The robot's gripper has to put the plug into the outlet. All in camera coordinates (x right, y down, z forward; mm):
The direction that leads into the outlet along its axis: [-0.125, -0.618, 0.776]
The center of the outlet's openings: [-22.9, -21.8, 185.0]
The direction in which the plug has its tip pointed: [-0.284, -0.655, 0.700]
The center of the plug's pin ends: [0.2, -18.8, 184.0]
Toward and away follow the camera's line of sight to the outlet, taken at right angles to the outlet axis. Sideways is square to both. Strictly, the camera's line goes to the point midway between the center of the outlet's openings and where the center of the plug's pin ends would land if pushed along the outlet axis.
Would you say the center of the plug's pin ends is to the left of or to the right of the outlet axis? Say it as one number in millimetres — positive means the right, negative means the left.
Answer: +22.3
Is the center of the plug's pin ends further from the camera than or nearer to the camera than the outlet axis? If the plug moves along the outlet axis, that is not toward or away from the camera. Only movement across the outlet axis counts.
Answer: Further
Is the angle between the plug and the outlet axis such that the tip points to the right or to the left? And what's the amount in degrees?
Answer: Left, 9°
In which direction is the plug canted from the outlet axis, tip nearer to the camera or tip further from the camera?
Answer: Nearer
